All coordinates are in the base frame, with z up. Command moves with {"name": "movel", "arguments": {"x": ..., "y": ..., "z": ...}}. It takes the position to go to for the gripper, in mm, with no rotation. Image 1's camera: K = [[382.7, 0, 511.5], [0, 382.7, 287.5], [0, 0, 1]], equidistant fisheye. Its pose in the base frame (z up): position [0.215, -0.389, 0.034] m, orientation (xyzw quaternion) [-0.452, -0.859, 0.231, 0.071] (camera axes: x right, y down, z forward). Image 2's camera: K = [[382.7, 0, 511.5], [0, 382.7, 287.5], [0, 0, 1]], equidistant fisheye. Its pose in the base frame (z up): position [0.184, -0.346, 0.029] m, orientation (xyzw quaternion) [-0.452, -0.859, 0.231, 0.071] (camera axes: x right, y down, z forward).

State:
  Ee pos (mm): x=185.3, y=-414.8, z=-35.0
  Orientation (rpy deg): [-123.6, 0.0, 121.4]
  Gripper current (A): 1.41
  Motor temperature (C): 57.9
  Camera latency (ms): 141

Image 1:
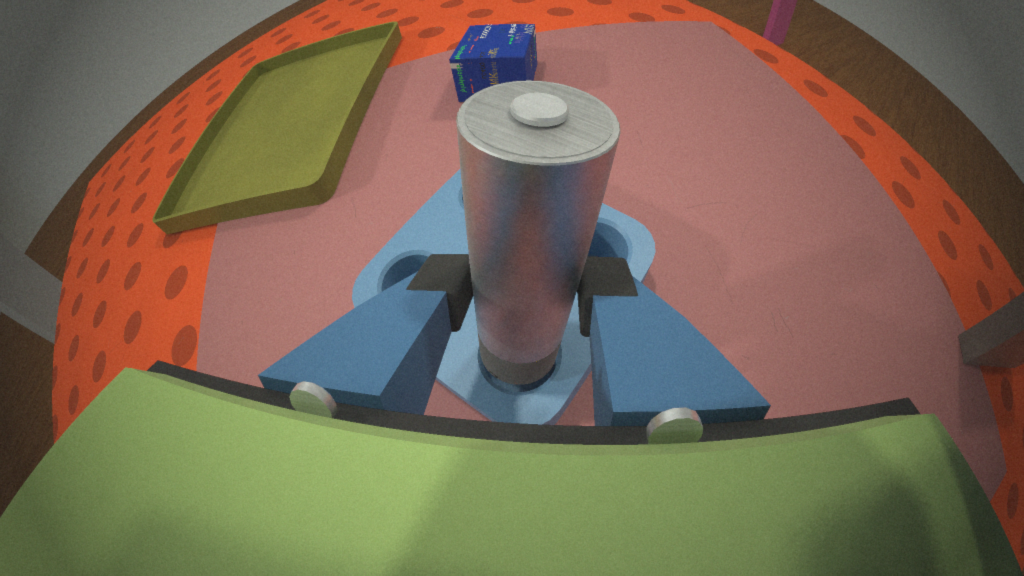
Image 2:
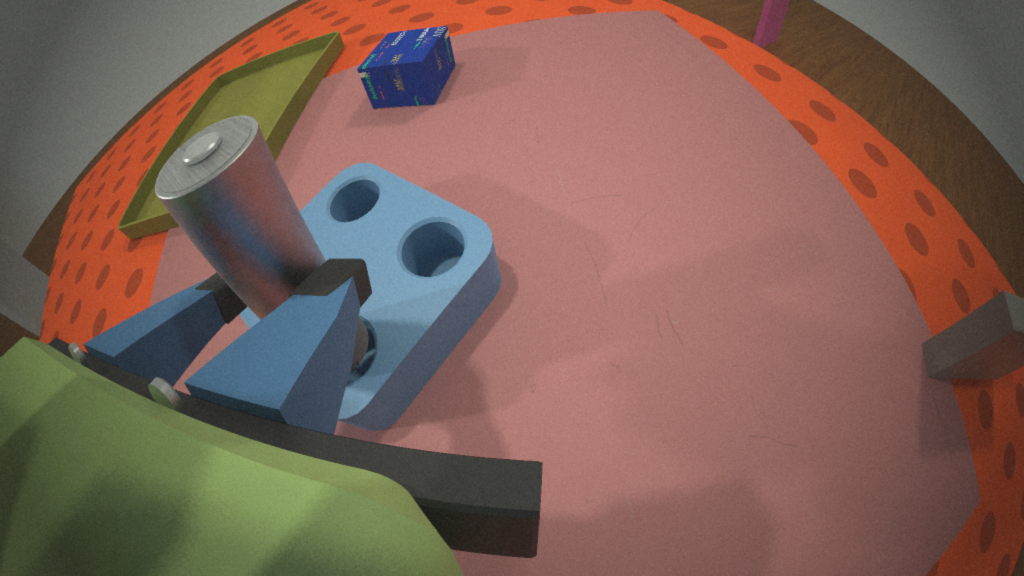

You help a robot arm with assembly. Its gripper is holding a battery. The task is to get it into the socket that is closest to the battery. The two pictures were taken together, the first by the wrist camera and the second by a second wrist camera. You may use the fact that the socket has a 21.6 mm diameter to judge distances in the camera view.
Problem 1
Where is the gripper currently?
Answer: x=185.3, y=-414.8, z=-35.0
